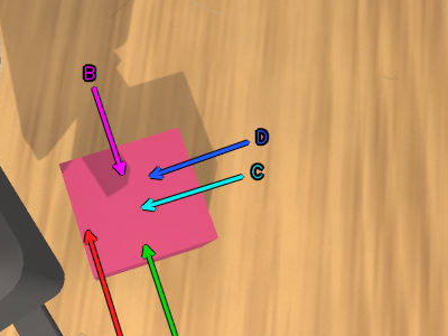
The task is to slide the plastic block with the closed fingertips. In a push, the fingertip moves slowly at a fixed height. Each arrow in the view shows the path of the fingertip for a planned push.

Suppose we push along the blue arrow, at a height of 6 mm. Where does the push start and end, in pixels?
From [247, 142] to [151, 176]

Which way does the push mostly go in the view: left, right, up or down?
left

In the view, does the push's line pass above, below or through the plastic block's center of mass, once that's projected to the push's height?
Above it

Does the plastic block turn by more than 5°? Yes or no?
Yes
